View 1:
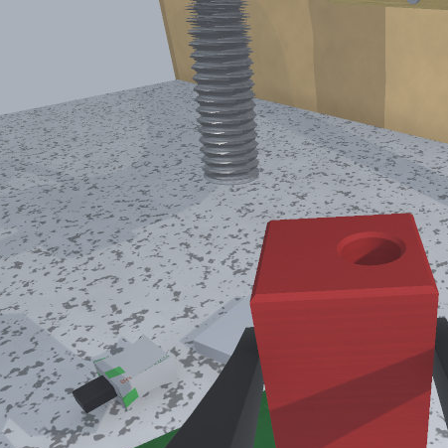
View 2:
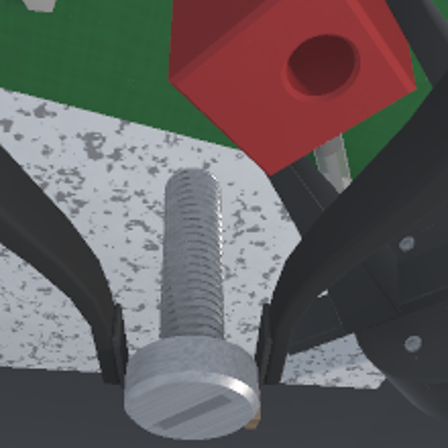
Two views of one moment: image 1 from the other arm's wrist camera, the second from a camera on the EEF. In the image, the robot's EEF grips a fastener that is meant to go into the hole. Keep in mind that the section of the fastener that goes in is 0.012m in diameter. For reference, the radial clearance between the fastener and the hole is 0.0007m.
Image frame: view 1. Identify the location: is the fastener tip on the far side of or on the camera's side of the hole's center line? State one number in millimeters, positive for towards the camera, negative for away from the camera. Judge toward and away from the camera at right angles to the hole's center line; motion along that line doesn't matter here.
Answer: -7.3
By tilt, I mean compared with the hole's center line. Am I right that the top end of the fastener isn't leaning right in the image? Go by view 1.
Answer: No
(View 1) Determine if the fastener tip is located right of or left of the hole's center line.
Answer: left
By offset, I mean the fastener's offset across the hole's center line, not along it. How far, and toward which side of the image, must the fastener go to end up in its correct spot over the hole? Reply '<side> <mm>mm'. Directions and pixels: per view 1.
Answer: right 28.5mm
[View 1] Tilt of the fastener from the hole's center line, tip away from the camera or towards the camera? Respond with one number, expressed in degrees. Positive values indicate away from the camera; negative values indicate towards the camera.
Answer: -2.7
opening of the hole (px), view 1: [371, 247]
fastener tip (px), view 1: [231, 176]
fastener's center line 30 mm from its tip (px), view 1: [218, 13]
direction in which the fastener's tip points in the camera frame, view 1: [-0.03, 0.85, 0.52]
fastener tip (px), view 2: [192, 189]
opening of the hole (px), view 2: [320, 70]
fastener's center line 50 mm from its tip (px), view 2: [191, 393]
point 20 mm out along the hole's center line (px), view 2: [326, 145]
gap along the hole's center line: 16.0 mm
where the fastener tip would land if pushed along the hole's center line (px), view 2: [194, 133]
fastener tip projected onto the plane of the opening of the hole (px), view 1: [243, 243]
